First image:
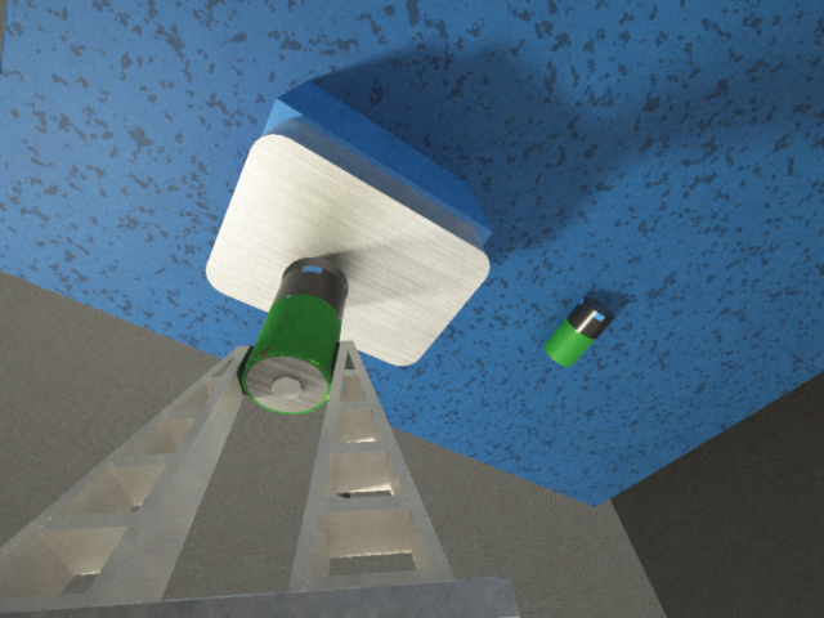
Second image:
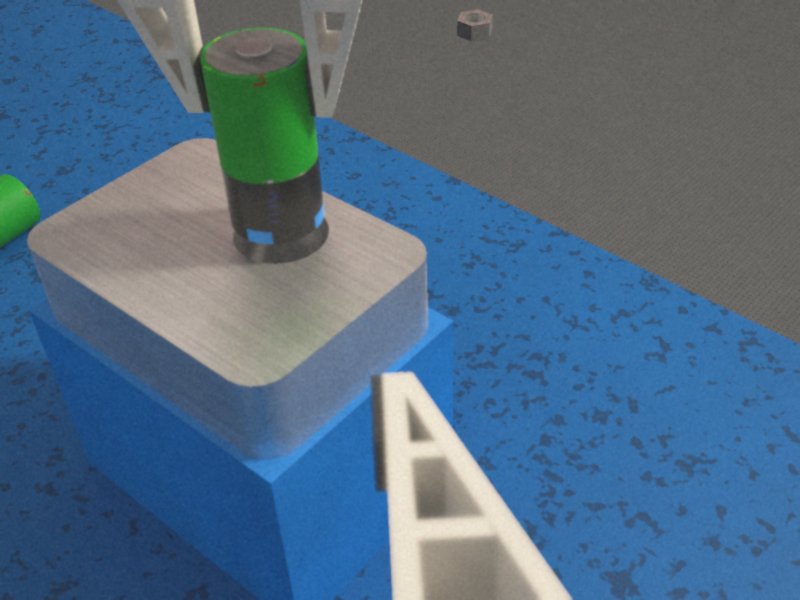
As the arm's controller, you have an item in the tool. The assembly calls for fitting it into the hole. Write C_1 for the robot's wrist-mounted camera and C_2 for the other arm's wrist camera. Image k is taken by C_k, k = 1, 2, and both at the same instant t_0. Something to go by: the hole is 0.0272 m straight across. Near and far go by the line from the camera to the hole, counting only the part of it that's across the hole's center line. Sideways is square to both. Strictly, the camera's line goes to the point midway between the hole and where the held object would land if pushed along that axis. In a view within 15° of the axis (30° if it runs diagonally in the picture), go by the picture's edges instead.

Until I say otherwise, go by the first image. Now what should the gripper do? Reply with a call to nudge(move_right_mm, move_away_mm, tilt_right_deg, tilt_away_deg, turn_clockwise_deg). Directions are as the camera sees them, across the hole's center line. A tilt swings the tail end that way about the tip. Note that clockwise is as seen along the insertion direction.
nudge(-0.1, 0.2, 0, 0, 0)
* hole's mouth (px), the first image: x=315, y=286
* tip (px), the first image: x=313, y=294
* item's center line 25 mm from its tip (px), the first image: x=302, y=333
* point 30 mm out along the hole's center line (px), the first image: x=302, y=331
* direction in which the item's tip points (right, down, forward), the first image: [-0.05, -0.57, 0.82]
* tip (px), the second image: x=277, y=216
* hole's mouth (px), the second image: x=281, y=232
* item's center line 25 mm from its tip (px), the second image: x=266, y=139
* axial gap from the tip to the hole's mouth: 0.61 cm
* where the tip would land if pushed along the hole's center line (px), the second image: x=280, y=233
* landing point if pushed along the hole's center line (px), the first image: x=315, y=286

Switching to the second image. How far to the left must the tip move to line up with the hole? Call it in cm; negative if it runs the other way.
-0.02

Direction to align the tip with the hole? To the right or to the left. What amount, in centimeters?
0.02 cm right
